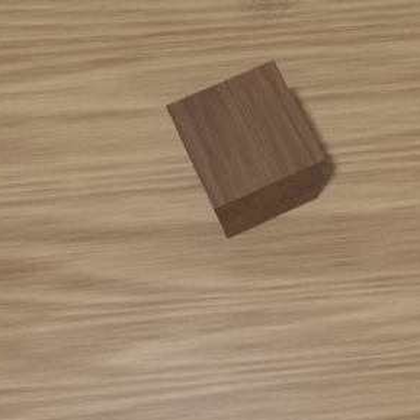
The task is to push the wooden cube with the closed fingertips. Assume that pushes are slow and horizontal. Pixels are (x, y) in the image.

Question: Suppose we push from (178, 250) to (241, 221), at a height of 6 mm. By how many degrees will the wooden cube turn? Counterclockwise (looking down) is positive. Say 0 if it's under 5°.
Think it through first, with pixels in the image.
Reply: In the image, it goes mostly right.
The center of mass is at (248, 156). Projected to the push's height, it's at (251, 172).
The push's line passes below the center of mass.
Pushing right, below the center of mass, turns it counterclockwise.
Answer: 20
